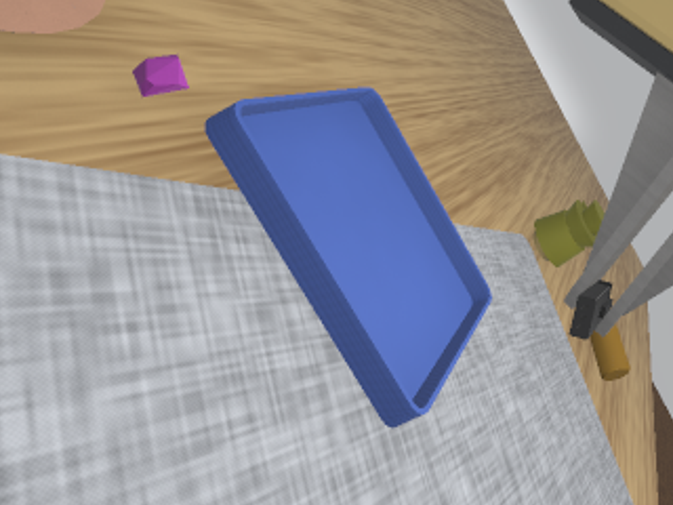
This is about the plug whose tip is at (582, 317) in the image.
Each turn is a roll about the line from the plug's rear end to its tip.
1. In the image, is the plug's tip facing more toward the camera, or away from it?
toward

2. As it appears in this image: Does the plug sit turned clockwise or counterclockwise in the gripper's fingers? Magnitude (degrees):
26° counterclockwise

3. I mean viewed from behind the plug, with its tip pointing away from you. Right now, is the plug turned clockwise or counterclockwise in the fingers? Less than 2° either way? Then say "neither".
clockwise

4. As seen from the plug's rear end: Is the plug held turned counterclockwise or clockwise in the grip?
clockwise
